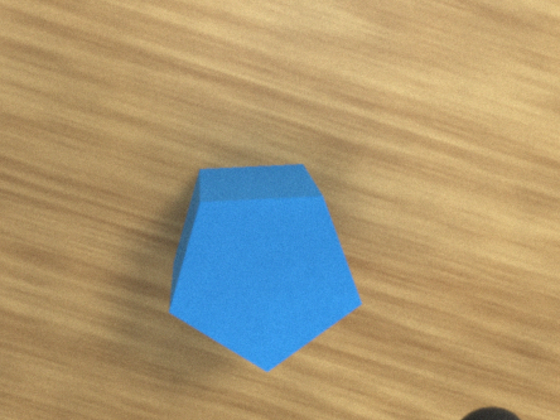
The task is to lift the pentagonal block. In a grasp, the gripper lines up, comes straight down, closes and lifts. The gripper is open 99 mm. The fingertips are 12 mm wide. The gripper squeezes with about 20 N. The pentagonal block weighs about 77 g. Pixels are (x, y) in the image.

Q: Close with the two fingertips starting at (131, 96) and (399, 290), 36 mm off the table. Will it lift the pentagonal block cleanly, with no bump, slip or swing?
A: No
